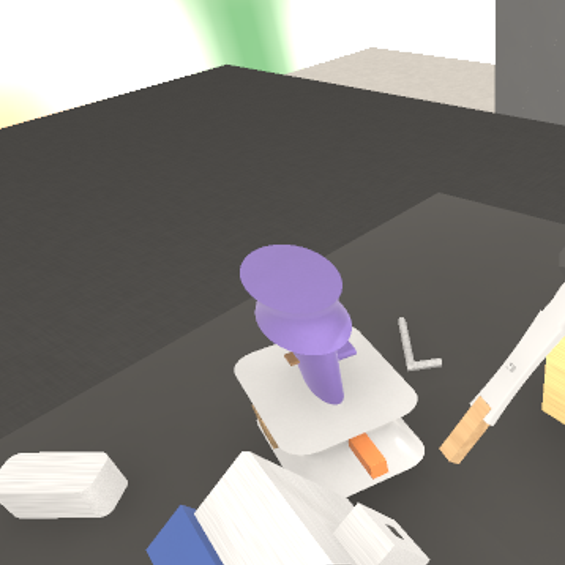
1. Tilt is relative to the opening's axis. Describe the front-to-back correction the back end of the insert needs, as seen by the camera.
Leaning away from the camera
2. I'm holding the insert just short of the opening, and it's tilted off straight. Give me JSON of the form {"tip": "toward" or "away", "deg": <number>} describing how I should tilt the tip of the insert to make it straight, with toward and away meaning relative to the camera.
{"tip": "toward", "deg": 16}
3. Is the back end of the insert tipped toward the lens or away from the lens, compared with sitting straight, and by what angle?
Toward the lens, 16°
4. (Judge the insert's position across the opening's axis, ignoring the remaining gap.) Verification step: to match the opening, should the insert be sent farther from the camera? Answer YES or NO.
NO
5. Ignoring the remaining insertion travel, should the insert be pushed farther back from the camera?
No.
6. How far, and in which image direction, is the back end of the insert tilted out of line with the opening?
2° to the left
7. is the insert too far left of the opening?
yes
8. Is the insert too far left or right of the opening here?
left
